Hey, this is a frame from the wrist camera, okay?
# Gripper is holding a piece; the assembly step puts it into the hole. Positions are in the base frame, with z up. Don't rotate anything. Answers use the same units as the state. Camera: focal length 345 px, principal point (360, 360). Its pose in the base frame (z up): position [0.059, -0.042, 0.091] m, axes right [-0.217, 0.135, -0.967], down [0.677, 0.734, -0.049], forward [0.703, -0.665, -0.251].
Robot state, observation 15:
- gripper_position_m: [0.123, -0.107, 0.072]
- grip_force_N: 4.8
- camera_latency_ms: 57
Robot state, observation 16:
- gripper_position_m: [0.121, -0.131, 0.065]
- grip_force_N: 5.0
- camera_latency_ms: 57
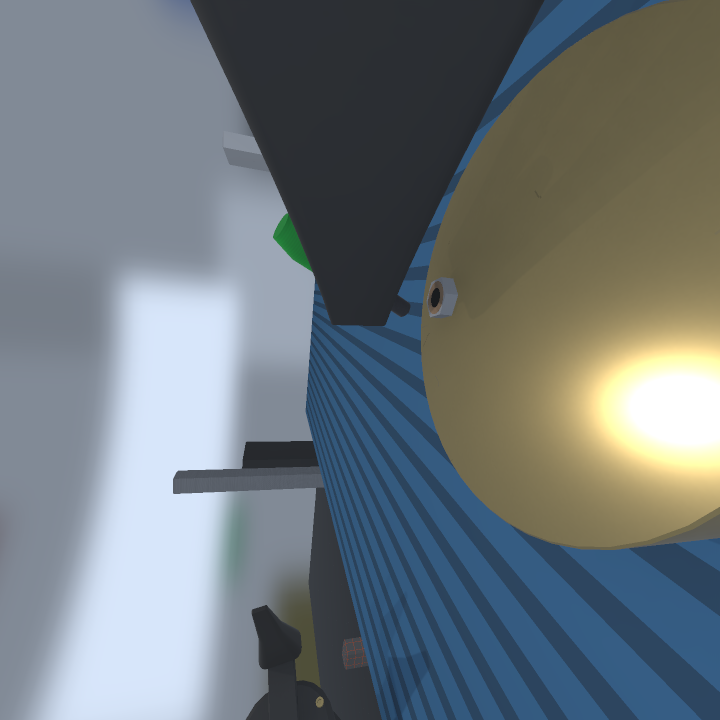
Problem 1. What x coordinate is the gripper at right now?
0.121 m
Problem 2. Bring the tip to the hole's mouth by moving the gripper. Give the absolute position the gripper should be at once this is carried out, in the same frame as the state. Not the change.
[0.112, -0.128, 0.059]
